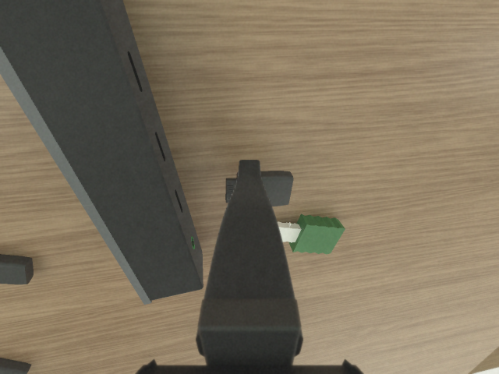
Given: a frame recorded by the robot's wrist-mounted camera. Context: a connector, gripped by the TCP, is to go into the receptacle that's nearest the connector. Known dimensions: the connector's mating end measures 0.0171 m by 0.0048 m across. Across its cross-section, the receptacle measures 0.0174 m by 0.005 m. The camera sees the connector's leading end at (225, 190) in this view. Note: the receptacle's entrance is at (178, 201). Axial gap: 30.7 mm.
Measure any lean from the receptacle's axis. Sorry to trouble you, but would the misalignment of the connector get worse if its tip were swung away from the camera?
No

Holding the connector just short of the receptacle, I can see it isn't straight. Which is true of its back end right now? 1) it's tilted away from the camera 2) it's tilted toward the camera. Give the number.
1

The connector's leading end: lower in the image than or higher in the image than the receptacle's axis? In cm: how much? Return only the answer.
0.10 cm higher

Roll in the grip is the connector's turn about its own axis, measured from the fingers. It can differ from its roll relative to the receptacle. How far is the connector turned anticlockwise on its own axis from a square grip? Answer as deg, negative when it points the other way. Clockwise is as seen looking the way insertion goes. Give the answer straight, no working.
-1

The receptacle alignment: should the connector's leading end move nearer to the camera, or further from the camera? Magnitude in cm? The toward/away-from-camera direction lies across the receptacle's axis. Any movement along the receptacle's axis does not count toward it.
Hard to tell from this view: probably between 0.20 cm nearer and 1.20 cm further. A closer look or another angle would help.

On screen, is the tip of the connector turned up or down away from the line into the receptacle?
up

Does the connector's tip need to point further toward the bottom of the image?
Yes

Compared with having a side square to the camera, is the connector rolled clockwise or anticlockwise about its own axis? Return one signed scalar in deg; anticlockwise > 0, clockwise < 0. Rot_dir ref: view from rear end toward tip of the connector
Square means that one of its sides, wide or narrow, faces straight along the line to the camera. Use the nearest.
34

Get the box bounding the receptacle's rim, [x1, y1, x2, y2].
[175, 189, 182, 212]

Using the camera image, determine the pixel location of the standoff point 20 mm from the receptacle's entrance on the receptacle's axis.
(209, 195)

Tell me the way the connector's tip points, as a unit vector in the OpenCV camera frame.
[-0.98, 0.04, -0.19]

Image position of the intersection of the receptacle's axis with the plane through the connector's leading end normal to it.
(226, 192)

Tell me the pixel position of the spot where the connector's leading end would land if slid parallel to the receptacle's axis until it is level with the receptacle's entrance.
(176, 200)

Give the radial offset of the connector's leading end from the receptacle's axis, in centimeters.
0.58
